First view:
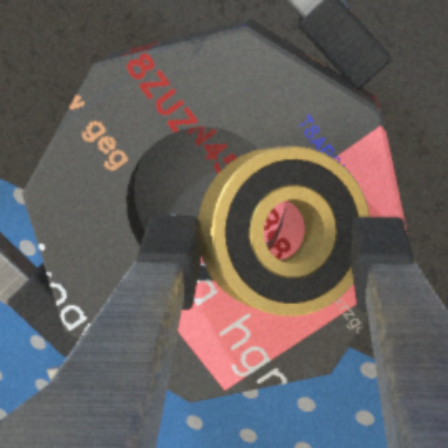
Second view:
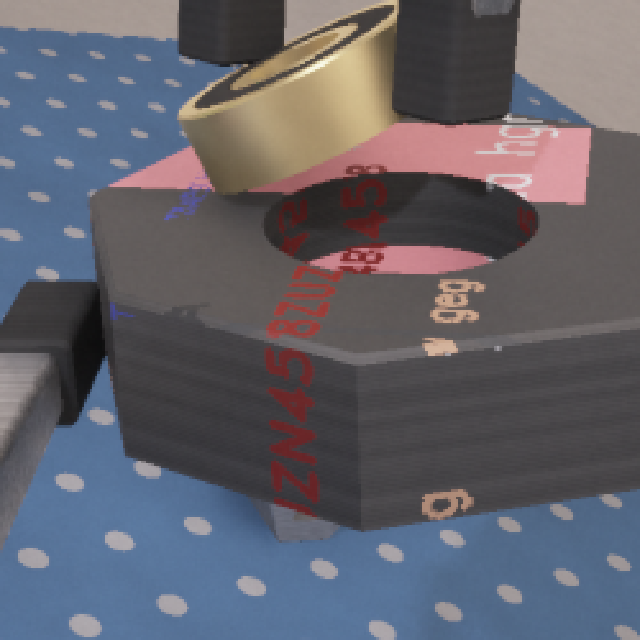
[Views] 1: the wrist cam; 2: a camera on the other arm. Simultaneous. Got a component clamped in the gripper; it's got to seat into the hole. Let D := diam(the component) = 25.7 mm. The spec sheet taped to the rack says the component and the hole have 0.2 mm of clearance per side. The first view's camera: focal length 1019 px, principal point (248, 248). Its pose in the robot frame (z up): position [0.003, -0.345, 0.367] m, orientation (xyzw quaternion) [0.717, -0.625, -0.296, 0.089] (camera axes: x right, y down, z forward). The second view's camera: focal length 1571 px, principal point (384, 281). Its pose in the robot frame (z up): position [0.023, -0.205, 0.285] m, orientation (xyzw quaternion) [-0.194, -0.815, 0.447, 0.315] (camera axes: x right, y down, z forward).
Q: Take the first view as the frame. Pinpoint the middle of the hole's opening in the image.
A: (205, 205)

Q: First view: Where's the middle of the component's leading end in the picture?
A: (275, 229)

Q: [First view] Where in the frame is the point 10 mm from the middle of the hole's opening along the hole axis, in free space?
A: (199, 222)

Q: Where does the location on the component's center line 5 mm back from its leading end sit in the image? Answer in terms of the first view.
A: (286, 230)

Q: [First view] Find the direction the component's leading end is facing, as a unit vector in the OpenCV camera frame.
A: [-0.32, -0.06, 0.95]

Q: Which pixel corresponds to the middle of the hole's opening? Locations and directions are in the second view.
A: (400, 219)

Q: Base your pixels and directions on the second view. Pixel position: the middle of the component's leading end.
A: (330, 130)

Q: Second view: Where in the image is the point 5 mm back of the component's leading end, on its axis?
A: (308, 85)

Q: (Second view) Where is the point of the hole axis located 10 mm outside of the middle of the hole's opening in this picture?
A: (399, 118)

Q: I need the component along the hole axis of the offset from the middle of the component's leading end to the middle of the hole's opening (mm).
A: 6

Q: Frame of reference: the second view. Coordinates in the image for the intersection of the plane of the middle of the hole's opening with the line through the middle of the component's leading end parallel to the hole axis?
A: (332, 183)

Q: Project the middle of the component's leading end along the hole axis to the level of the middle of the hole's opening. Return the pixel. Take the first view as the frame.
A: (276, 220)

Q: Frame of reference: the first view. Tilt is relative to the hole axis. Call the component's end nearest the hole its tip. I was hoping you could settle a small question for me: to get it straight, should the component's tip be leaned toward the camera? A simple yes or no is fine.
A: Yes

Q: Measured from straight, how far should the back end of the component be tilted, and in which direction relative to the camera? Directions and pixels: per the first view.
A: 18°, away from the camera

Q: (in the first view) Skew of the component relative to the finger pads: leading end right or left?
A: left

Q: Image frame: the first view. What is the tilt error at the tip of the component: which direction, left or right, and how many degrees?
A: Left, 18°

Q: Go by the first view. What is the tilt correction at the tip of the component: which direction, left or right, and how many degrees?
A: Right, 18°

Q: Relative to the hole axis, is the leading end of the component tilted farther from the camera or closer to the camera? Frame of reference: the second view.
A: closer
